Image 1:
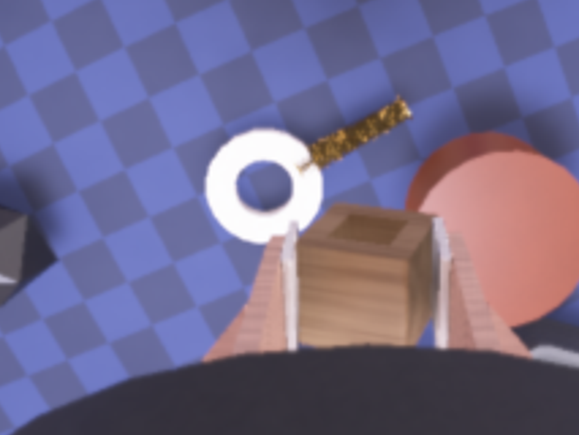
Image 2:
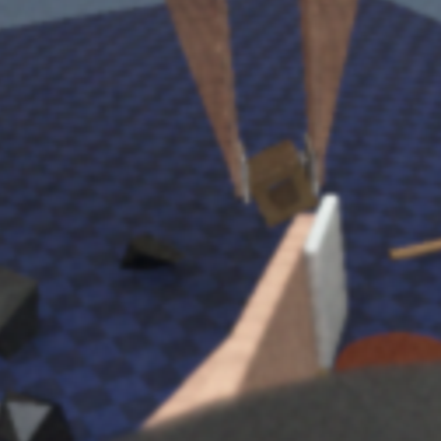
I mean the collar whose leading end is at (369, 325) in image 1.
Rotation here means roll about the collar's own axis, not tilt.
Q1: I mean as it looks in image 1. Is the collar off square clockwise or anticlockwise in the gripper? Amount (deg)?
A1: 19.8 degrees clockwise
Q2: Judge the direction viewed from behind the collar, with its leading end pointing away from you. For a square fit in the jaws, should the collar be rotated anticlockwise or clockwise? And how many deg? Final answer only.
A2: 19.8 degrees anticlockwise
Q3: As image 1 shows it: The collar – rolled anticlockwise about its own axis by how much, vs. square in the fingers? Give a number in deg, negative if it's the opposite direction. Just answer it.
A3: -19.8
